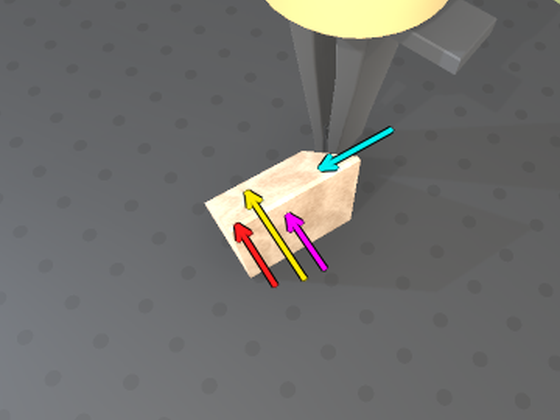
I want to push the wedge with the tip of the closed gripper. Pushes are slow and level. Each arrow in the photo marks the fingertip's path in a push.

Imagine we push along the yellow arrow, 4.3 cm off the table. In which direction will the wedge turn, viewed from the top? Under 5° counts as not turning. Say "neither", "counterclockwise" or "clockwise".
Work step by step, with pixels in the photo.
The push goes from (304, 278) to (247, 193).
In the photo, it goes mostly up.
The center of mass is at (282, 205). Projected to the push's height, it's at (277, 173).
The push's line passes left of the center of mass.
Pushing up, left of the center of mass, turns it clockwise.
Answer: clockwise
